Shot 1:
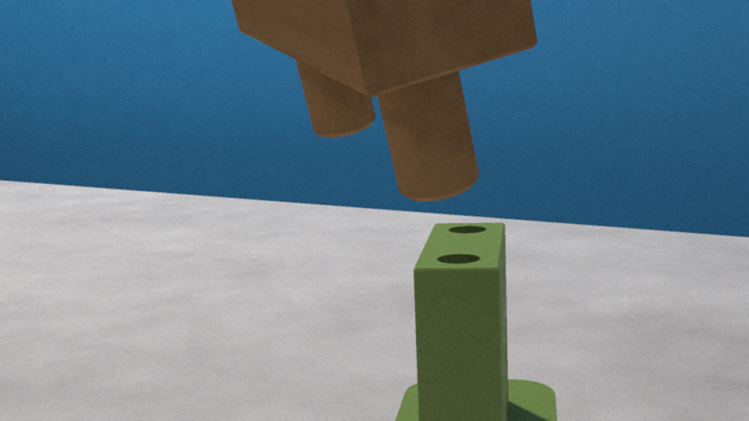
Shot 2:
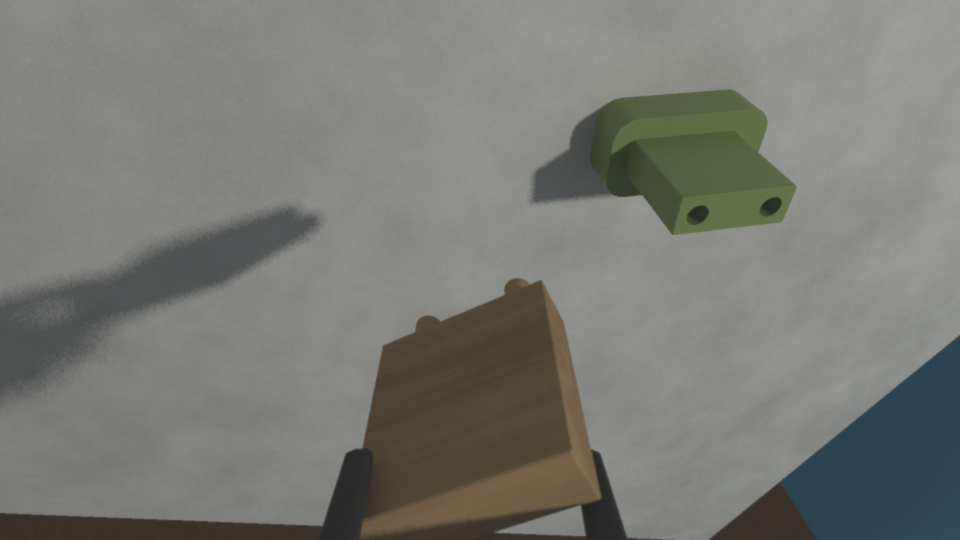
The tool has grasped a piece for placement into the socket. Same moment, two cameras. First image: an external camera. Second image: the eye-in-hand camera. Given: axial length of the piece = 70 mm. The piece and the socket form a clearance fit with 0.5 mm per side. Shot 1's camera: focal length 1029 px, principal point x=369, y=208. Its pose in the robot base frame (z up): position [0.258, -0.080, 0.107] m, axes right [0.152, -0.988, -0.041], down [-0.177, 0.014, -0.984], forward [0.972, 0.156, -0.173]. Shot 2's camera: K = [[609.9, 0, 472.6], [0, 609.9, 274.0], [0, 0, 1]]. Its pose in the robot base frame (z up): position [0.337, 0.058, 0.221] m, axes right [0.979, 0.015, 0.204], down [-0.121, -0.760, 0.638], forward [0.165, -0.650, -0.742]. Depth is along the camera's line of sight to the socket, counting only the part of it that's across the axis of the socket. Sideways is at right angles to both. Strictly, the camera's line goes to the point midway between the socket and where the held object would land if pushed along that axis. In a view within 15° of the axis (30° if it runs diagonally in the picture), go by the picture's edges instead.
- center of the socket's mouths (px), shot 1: x=463, y=243
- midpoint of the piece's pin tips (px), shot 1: x=387, y=154
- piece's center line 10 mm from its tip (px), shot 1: x=366, y=64
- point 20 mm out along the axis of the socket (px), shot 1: x=460, y=148
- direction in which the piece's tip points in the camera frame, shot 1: [0.22, 0.91, 0.34]
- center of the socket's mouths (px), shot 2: x=734, y=211
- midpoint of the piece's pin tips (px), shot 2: x=472, y=306
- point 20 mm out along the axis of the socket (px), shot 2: x=765, y=244
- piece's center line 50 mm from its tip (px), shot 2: x=472, y=434
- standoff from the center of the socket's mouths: 31.8 mm
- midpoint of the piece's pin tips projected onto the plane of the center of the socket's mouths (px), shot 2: x=452, y=241
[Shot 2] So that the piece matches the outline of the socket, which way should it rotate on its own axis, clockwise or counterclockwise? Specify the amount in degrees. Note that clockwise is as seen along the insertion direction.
clockwise, 27°
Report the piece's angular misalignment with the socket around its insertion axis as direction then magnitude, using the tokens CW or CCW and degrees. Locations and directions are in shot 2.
CCW 27
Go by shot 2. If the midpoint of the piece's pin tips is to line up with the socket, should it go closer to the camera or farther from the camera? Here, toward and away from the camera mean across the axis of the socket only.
farther
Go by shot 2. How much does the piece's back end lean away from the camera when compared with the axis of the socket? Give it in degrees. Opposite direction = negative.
-14
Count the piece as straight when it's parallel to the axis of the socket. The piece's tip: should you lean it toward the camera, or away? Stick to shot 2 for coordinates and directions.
toward
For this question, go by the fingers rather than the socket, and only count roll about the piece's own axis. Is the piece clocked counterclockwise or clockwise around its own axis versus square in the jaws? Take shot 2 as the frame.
counterclockwise
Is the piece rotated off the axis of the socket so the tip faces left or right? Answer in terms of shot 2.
right
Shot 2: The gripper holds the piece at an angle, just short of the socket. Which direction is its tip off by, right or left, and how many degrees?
Right, 5 degrees
